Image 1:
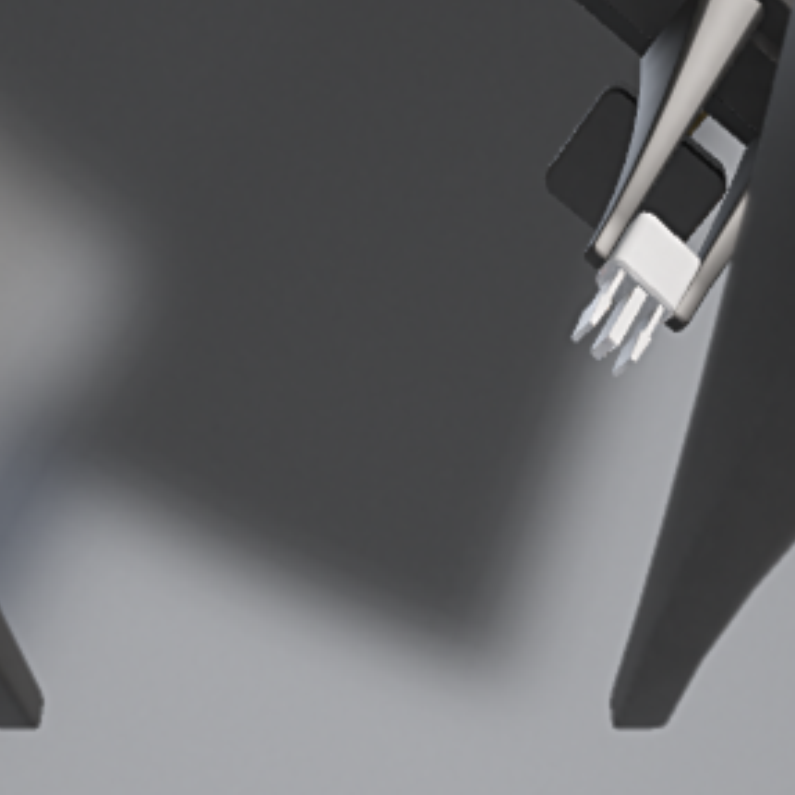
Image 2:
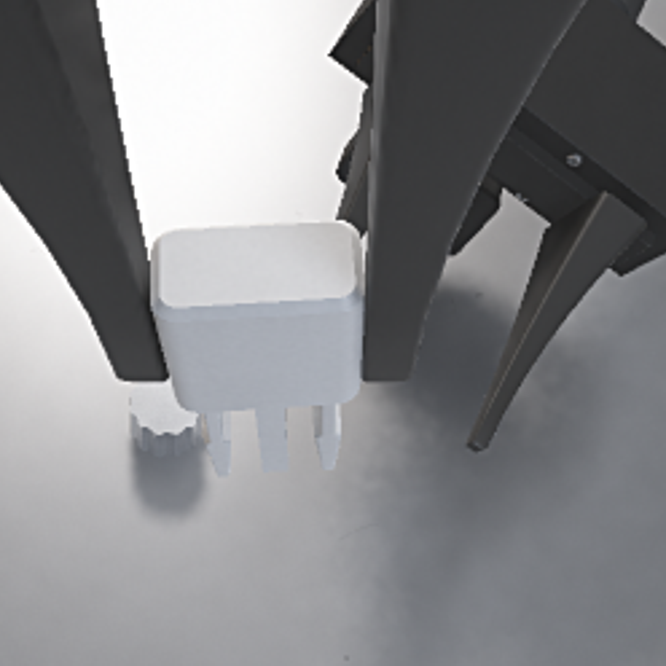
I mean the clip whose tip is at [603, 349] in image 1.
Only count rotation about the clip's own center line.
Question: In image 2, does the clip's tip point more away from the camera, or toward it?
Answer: away

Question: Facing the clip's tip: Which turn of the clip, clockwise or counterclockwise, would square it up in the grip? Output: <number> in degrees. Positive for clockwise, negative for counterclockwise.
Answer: -4

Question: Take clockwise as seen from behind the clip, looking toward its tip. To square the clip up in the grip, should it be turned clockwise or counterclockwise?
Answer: clockwise
